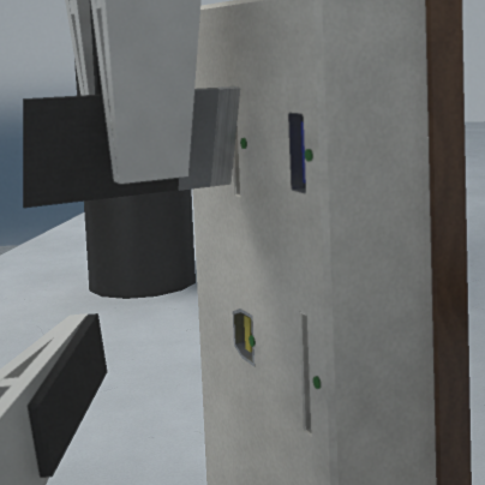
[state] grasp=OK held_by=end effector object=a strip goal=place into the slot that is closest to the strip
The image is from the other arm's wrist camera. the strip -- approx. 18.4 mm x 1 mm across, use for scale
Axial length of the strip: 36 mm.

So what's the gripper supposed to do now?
Twist the strip 18° counterclockwise, as seen from its tail end. Shift the strip 1.0 mm toward the bottom of the picture and 2.6 mm to the far side. Then push it straight in.
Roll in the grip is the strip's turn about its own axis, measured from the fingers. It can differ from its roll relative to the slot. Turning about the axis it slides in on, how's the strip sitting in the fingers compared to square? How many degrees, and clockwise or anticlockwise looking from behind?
18 degrees clockwise
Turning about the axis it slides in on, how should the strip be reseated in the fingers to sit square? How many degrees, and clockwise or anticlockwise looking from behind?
18 degrees anticlockwise
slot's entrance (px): (235,141)
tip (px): (234,136)
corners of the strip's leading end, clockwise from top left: (238,86), (240,88), (231,184), (228,182)
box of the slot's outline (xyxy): [230, 87, 239, 195]
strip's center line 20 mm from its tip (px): (124,145)
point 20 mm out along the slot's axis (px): (126,151)
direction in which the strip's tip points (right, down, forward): [0.86, -0.07, 0.50]
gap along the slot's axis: 1.2 mm
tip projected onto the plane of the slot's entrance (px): (240,135)
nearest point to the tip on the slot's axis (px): (229,142)
